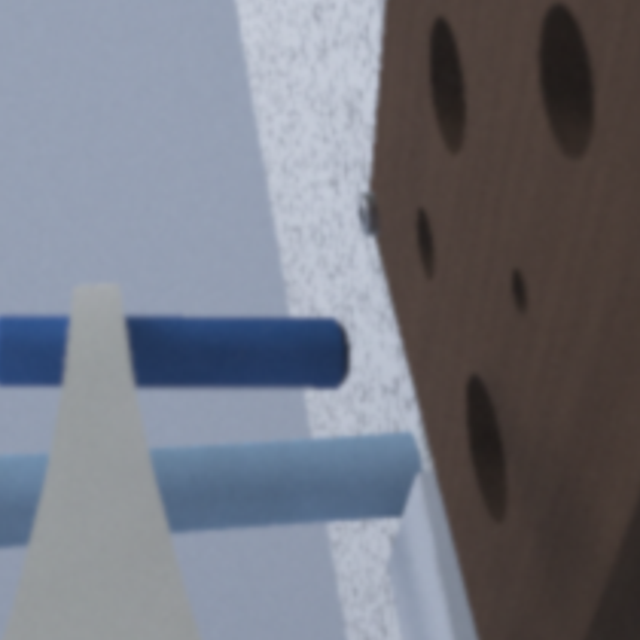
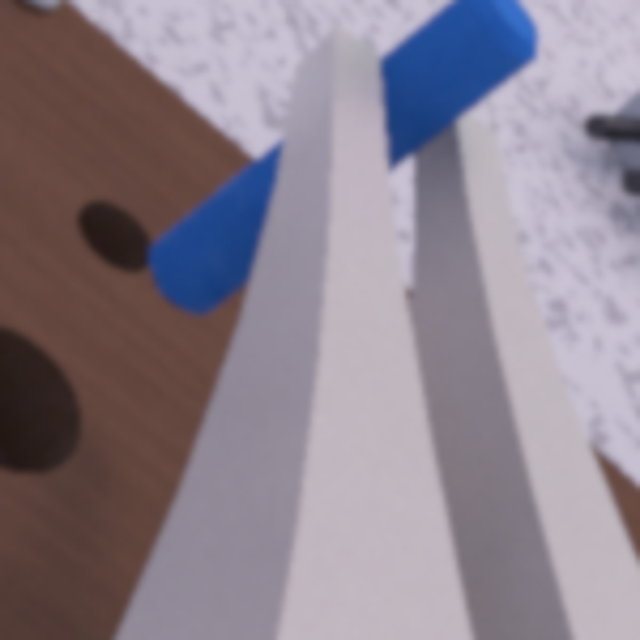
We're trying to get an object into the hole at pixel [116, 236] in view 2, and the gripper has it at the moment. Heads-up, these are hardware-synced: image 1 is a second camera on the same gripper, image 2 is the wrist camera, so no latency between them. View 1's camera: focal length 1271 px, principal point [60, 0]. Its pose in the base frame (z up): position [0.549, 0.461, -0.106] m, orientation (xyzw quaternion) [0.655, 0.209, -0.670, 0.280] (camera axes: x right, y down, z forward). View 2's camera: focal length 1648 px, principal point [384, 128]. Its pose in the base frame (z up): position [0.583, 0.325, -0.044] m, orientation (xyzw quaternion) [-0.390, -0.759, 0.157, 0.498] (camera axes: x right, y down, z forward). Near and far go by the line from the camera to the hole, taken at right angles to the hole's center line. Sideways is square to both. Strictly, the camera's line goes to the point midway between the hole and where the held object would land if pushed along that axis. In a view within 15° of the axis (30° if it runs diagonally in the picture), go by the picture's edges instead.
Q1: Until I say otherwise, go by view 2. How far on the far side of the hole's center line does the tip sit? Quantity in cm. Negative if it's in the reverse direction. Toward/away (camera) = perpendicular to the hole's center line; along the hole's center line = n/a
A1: -1.7
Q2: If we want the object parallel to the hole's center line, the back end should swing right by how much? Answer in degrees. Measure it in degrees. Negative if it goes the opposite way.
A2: -6
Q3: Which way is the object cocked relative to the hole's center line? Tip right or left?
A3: left
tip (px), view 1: [345, 353]
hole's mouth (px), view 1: [425, 243]
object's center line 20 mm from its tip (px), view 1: [157, 351]
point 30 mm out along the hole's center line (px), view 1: [173, 262]
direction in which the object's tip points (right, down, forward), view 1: [1.00, 0.01, 0.00]
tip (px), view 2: [175, 282]
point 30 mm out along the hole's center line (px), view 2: [308, 31]
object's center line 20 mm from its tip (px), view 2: [344, 148]
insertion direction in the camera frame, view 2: [-0.63, 0.63, 0.46]
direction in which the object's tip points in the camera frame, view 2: [-0.71, 0.56, 0.42]
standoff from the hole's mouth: 1.3 cm
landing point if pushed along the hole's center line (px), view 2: [90, 369]
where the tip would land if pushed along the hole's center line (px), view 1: [467, 344]
